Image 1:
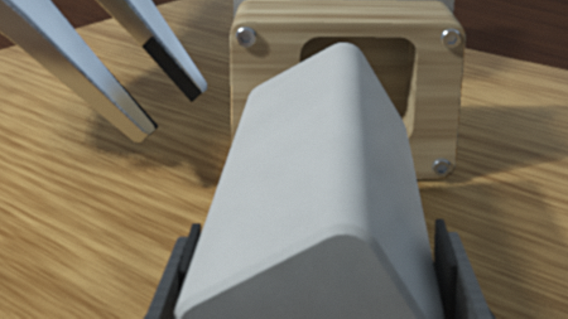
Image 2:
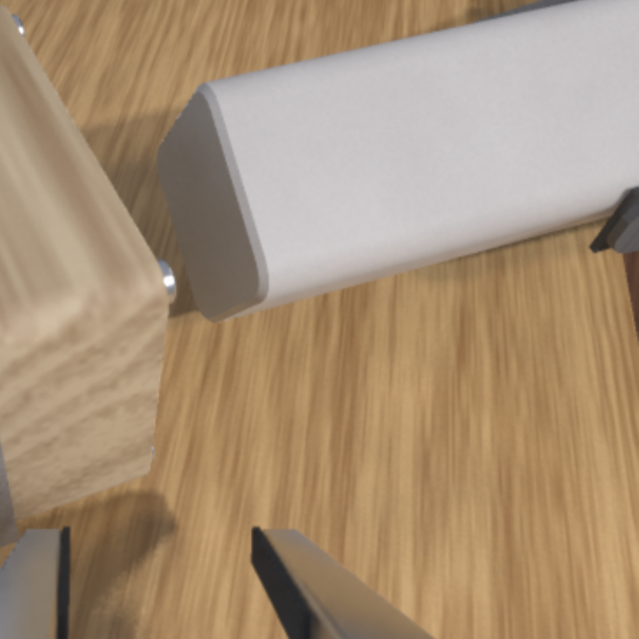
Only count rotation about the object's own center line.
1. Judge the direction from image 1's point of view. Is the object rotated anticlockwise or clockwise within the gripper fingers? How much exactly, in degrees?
anticlockwise, 30°
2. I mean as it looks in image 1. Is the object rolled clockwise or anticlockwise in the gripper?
anticlockwise
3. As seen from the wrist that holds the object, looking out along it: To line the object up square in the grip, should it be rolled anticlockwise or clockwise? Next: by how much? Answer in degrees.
clockwise, 30°
